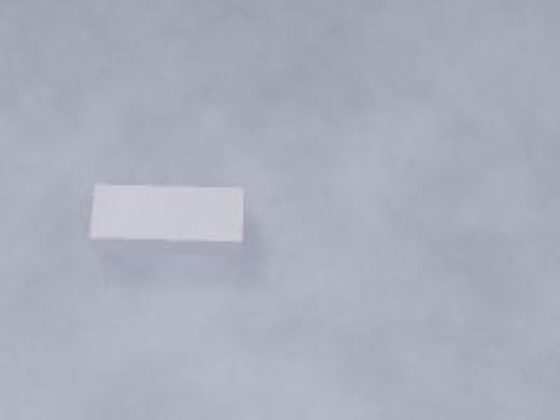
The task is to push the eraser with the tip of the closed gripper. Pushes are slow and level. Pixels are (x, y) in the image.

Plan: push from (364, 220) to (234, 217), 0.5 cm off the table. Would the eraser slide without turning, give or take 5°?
Yes.
